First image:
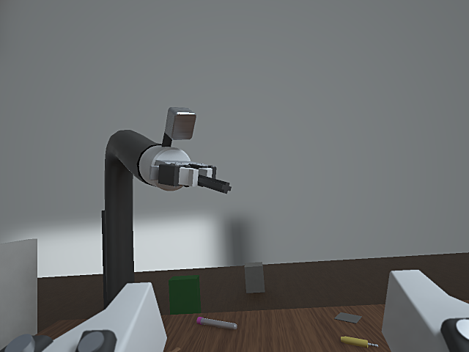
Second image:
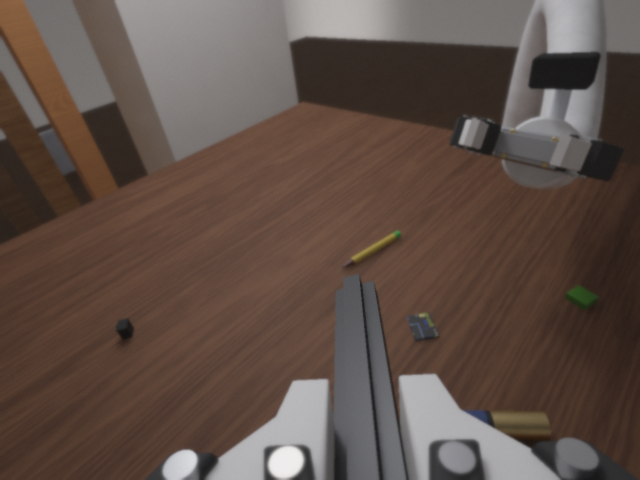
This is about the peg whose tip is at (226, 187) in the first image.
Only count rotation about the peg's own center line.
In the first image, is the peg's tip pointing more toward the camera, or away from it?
Toward
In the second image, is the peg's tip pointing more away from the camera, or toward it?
Away
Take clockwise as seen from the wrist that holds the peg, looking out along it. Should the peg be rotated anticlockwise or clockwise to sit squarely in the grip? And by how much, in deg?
Clockwise, 12°
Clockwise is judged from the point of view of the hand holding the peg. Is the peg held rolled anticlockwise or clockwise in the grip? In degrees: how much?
Anticlockwise, 12°
